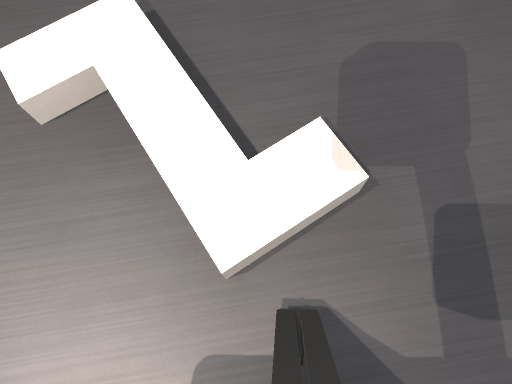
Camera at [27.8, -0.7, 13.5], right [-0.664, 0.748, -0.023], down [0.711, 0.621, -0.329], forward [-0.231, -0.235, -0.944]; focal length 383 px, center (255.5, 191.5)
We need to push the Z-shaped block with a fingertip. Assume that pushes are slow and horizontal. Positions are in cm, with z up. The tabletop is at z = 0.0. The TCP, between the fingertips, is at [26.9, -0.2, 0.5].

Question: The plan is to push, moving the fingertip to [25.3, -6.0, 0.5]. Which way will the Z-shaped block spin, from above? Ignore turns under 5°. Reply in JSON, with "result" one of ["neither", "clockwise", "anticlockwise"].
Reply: {"result": "neither"}

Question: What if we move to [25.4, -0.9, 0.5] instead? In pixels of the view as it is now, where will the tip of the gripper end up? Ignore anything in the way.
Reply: [310, 264]
